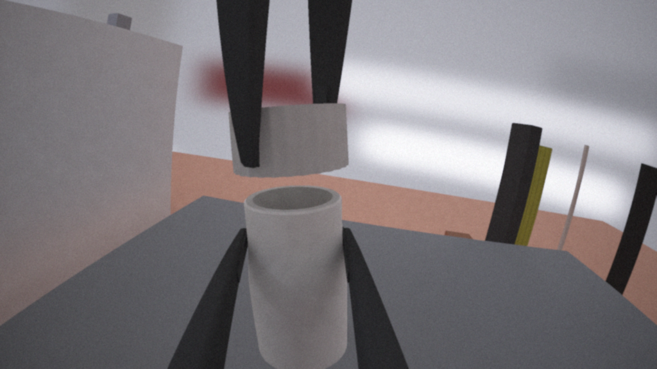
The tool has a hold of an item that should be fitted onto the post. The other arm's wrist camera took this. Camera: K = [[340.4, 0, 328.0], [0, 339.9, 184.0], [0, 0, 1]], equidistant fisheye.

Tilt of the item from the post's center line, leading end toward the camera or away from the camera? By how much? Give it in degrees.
Toward, 3°
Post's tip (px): (292, 197)
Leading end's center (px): (291, 166)
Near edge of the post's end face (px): (293, 211)
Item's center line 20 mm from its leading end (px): (287, 117)
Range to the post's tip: 14.1 cm
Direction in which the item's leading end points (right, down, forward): [0.05, 0.98, 0.20]
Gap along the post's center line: 12.8 mm
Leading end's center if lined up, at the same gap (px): (291, 166)
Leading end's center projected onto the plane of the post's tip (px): (292, 197)
